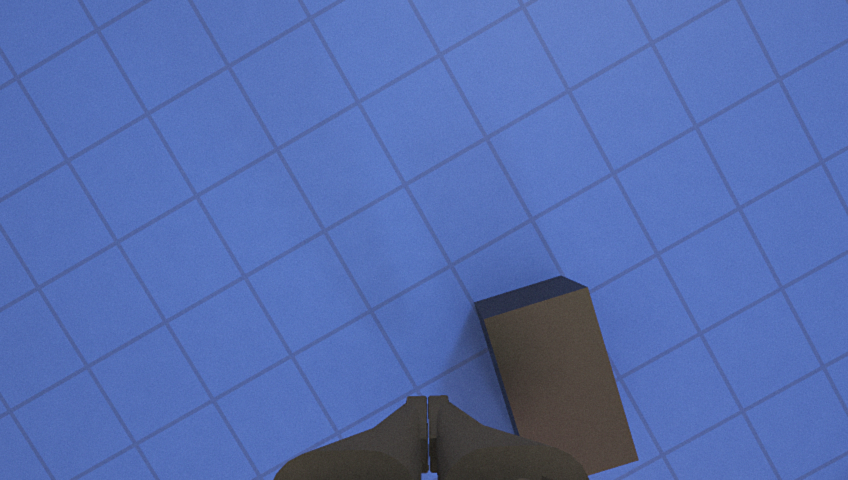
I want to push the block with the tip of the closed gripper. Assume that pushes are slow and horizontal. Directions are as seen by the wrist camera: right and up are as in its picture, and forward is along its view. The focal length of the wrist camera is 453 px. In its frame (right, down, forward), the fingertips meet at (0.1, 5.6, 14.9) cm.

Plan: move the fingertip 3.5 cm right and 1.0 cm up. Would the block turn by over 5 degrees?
No

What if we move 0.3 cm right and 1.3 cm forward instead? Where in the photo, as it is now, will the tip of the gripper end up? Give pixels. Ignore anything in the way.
(435, 397)
